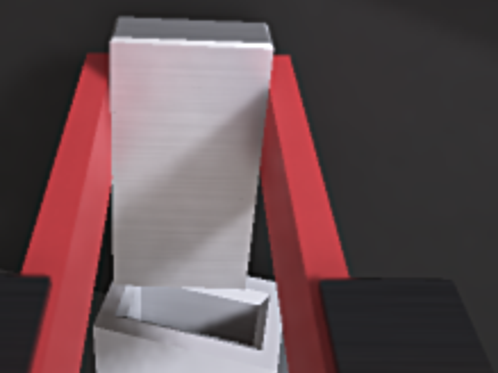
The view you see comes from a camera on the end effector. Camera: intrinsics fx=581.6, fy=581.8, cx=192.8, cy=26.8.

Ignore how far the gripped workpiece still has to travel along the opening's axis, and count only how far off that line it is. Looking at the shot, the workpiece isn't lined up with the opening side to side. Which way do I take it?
Right
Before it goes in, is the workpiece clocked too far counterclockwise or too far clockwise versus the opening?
counterclockwise
